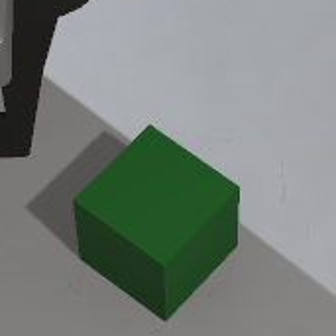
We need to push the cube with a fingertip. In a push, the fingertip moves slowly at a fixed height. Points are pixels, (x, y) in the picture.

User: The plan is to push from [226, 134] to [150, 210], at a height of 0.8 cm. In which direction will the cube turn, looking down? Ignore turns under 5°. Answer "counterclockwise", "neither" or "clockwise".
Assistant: counterclockwise
